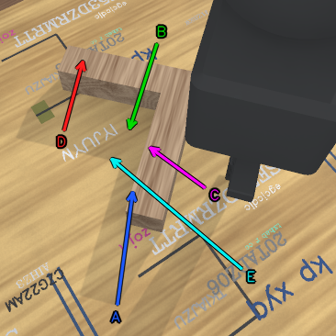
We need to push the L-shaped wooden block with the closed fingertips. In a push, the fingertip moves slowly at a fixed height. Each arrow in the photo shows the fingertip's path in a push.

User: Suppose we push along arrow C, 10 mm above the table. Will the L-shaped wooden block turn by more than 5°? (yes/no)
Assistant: yes
